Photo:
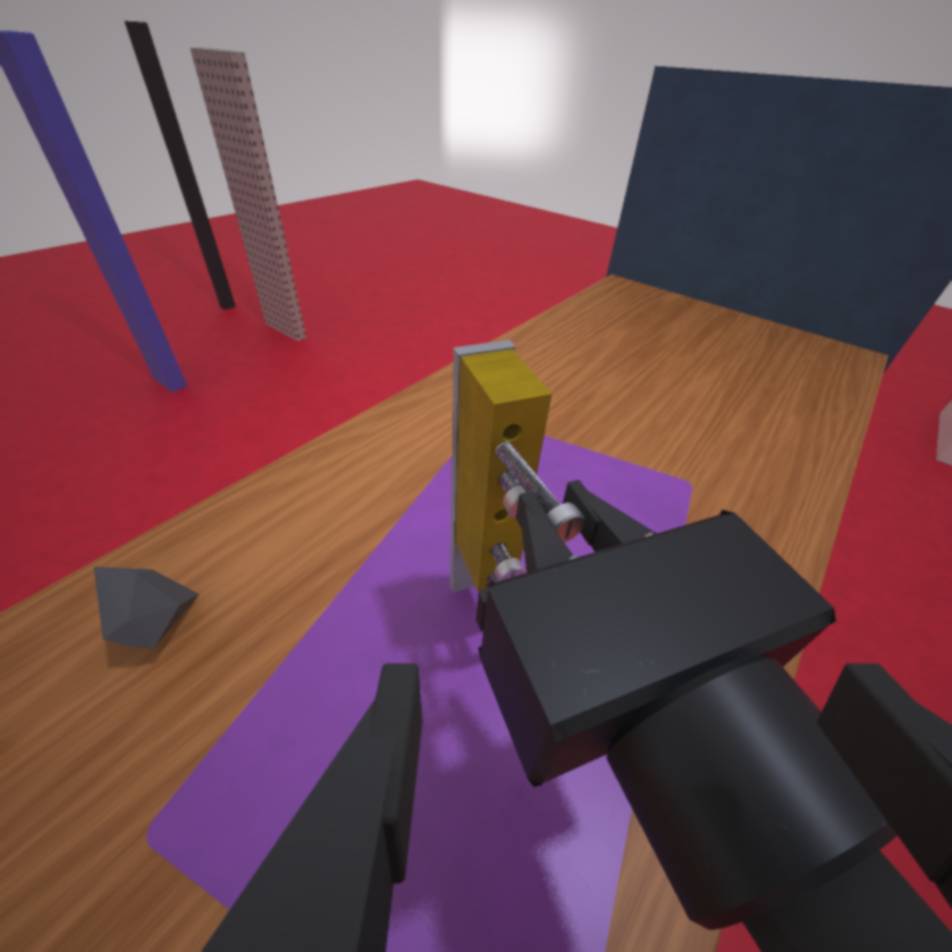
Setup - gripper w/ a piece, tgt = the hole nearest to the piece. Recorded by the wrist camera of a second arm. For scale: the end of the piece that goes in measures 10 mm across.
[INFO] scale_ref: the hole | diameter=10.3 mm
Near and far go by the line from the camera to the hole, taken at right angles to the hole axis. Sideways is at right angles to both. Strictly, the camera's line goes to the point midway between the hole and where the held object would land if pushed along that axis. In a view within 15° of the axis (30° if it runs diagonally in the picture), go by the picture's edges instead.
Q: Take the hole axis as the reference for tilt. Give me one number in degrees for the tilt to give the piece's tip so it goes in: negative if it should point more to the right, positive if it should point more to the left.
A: -4°

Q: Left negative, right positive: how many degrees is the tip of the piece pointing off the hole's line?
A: -4°

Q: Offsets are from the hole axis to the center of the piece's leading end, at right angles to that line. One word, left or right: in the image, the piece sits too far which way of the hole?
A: left

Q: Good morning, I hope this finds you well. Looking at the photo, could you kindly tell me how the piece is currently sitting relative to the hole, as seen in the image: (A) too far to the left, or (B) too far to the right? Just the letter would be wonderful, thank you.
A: A

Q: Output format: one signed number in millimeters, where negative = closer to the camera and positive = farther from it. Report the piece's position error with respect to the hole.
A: 3.8

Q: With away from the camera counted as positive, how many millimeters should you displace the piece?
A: -3.8 mm
